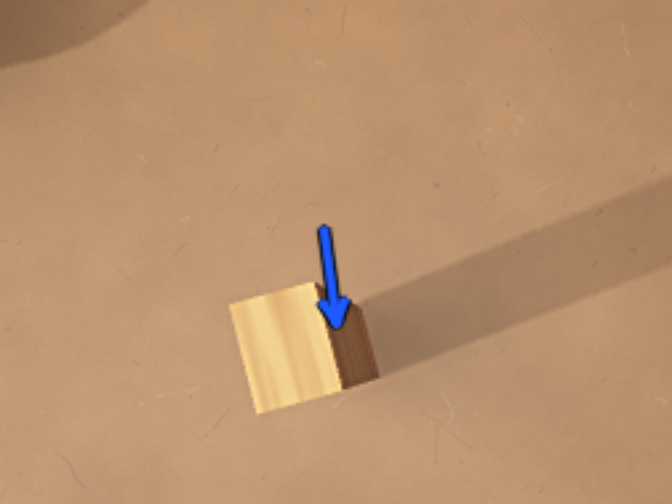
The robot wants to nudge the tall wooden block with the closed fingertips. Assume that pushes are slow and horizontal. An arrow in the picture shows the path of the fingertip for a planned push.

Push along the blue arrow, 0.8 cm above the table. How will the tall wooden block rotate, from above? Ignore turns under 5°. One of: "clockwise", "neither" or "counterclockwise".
neither
